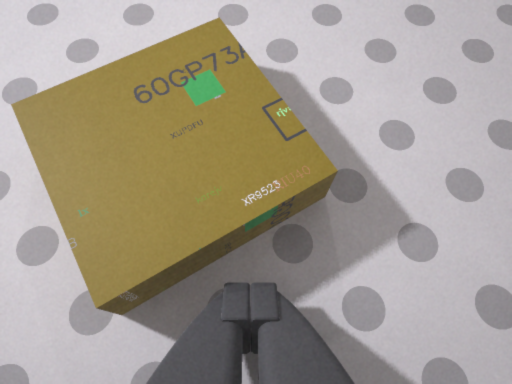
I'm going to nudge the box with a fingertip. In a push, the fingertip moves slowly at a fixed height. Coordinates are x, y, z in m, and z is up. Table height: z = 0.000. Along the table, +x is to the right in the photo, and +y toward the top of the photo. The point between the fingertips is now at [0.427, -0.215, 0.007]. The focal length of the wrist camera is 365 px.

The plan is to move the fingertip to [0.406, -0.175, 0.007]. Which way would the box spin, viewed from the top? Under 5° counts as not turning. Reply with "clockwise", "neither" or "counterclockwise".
neither

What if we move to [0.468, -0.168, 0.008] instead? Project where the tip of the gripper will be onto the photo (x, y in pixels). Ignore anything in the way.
[347, 182]

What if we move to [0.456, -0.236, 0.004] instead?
[331, 359]
